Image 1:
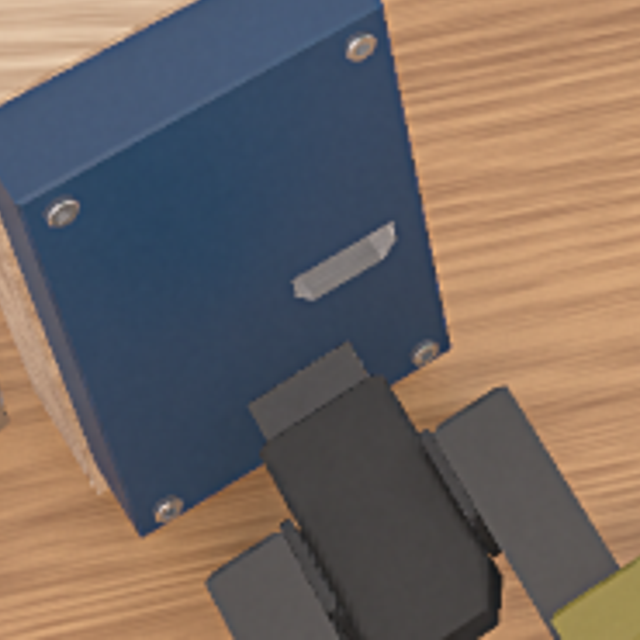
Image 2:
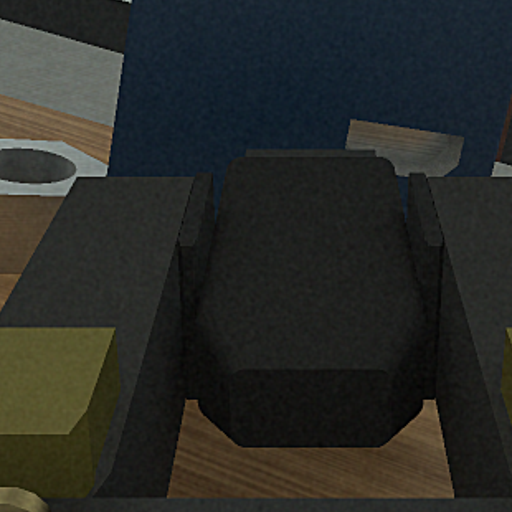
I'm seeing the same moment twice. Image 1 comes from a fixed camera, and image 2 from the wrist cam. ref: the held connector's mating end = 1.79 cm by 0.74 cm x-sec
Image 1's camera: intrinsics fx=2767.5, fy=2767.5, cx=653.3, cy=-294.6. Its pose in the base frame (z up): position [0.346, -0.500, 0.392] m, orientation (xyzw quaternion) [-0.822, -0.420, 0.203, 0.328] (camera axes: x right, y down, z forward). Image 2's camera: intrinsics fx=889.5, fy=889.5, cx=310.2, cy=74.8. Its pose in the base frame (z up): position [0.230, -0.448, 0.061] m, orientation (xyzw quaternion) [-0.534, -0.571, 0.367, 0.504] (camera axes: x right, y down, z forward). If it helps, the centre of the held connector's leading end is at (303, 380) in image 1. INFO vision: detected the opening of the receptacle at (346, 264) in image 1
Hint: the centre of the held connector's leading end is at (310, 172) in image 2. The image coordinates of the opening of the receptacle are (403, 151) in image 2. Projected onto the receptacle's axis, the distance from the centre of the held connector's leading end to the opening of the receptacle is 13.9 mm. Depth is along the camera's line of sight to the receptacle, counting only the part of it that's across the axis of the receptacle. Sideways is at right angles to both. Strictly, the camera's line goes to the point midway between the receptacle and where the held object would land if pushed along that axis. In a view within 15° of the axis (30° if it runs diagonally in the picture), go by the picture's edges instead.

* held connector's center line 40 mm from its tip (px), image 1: (425, 594)
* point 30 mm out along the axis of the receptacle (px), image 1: (443, 397)
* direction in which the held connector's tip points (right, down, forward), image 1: [-0.52, -0.65, 0.55]
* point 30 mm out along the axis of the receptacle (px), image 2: (446, 229)
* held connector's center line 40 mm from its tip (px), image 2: (310, 349)
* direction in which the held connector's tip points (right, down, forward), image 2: [0.00, -0.33, 0.94]
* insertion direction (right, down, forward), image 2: [-0.08, -0.24, 0.97]
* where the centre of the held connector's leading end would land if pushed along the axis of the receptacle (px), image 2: (303, 141)
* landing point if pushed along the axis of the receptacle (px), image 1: (260, 318)
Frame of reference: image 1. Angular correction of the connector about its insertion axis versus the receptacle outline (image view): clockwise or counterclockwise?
clockwise
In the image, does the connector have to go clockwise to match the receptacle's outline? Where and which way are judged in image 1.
Yes.
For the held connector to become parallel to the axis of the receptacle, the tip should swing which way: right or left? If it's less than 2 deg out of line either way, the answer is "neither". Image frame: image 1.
left
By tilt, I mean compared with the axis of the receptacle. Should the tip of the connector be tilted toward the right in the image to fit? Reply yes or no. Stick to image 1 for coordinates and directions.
no
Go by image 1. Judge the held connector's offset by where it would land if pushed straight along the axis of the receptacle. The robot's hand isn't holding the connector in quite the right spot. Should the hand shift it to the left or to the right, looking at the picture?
It should shift it to the right.
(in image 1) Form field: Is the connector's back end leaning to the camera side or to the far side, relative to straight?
The back end leans 5.1° to the far side.
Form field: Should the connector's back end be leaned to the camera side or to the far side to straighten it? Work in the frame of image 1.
The back end should be leaned 5.1° to the camera side.
